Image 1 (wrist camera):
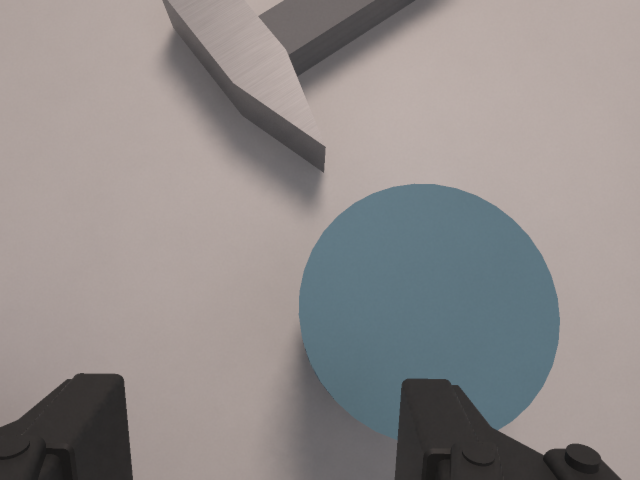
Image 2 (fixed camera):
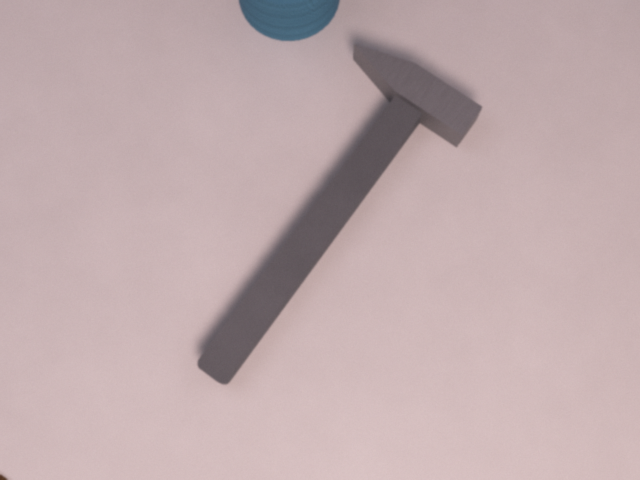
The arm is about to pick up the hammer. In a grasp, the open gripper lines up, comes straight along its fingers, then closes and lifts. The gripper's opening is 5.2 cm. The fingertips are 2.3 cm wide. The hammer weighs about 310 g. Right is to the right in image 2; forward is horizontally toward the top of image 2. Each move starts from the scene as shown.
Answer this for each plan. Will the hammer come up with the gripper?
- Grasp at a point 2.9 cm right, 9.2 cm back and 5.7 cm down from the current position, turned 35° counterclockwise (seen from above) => Yes
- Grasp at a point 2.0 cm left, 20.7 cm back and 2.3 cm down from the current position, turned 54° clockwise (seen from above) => No
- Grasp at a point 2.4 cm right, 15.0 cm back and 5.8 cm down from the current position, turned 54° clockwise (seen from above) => Yes
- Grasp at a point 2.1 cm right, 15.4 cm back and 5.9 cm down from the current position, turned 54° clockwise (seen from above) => Yes
